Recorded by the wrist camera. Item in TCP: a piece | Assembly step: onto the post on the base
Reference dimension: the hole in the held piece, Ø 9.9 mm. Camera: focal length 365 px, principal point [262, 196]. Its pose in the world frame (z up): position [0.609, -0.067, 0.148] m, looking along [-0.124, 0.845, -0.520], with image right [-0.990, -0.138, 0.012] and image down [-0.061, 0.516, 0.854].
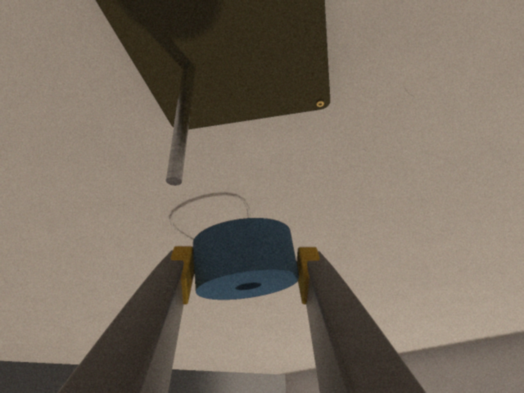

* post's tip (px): [173, 181]
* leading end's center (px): [242, 238]
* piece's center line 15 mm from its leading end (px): [246, 275]
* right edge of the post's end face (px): [182, 181]
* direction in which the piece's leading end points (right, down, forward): [-0.14, -0.88, 0.46]
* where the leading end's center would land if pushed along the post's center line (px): [242, 201]
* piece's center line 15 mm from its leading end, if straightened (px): [241, 275]
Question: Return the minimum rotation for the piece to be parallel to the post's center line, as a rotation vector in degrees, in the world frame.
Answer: [2, 8, 0]
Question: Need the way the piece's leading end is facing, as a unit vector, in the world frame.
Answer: [0.14, -0.04, -0.99]
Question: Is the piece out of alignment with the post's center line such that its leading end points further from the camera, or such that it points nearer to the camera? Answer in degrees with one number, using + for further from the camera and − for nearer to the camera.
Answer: -2
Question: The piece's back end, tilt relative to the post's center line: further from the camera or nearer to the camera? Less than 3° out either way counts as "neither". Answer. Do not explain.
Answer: neither
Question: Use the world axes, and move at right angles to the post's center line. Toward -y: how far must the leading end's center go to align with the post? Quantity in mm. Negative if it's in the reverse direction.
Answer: 11.7
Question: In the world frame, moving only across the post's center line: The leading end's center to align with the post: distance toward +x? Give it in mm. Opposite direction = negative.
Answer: 27.7
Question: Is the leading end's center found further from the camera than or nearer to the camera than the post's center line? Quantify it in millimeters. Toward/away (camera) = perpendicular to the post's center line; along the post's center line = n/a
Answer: further, 11.1 mm
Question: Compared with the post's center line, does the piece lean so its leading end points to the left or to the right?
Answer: left
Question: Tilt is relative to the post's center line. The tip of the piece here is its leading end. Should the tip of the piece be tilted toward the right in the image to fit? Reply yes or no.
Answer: yes
